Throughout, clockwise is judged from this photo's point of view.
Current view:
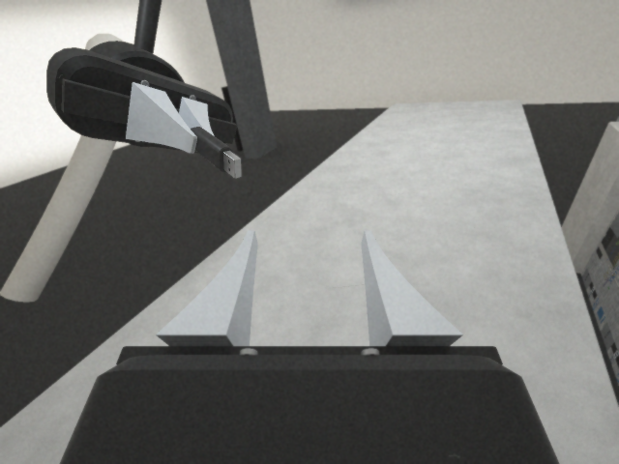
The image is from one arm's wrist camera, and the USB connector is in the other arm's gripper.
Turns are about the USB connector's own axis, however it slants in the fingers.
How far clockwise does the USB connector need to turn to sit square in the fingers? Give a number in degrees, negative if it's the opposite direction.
20
